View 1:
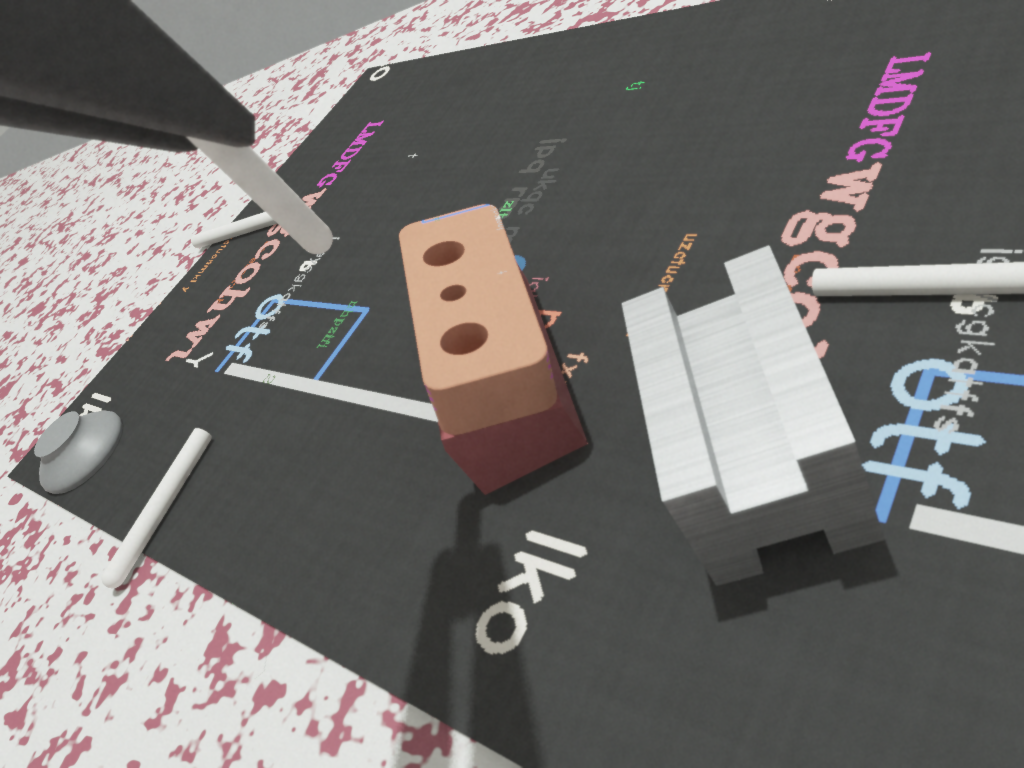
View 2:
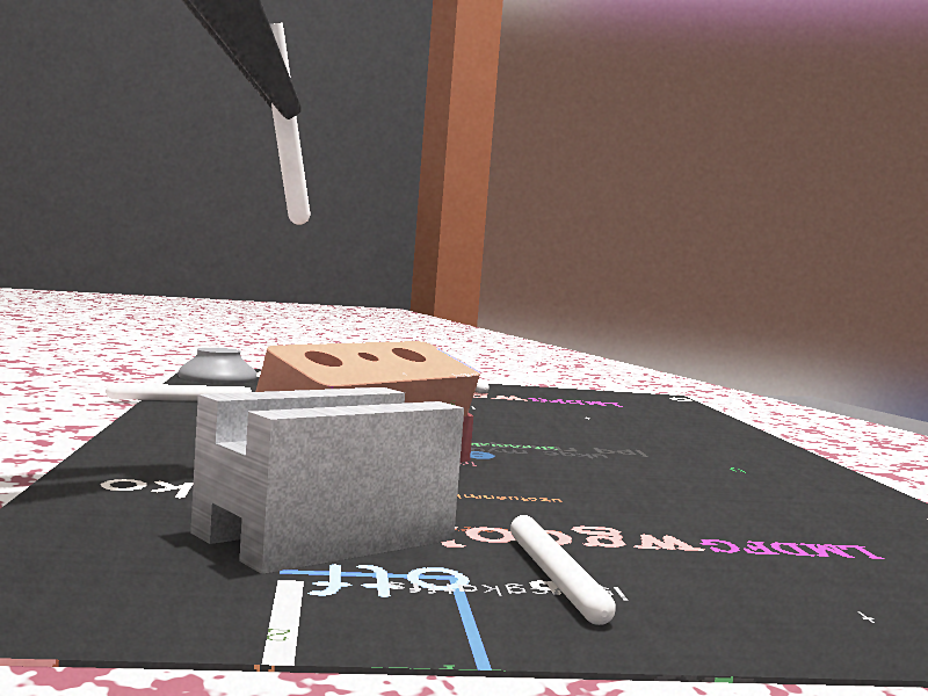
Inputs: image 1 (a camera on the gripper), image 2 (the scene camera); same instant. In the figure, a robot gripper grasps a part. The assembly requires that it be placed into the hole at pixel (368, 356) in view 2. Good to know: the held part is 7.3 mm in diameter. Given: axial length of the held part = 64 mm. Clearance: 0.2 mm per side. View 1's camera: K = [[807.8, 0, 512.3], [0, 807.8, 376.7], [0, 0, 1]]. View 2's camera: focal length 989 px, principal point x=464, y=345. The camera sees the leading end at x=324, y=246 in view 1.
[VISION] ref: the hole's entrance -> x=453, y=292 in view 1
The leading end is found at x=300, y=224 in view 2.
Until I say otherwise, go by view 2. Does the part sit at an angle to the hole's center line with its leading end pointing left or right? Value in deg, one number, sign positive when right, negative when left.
+22

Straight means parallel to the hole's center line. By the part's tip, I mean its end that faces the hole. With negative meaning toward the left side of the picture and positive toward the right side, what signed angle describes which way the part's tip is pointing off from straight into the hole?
+22°

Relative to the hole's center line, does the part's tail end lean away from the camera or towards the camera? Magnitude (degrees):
towards, 2°

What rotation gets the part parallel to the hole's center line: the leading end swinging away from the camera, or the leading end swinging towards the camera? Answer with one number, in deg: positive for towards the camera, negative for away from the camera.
+2

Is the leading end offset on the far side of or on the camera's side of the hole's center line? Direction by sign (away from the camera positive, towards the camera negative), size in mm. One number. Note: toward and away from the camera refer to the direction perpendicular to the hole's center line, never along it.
-0.1

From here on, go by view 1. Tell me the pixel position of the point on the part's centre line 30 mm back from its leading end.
x=241, y=163

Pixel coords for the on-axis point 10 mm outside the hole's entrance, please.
x=444, y=264

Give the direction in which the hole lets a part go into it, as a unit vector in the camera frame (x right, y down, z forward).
[0.19, 0.72, 0.67]

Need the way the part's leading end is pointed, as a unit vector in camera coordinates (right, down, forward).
[0.36, 0.41, 0.84]

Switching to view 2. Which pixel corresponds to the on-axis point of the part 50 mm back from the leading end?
x=277, y=70

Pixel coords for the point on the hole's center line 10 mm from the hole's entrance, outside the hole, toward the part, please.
x=376, y=330

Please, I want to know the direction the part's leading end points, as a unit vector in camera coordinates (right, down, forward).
[0.09, 0.94, 0.33]

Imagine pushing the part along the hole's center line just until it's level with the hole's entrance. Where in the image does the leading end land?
x=272, y=330

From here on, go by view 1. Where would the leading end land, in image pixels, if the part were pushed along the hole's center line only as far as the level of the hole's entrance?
x=375, y=369

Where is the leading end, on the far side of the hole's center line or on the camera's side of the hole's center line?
camera's side

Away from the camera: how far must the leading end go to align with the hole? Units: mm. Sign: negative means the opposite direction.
+21.3
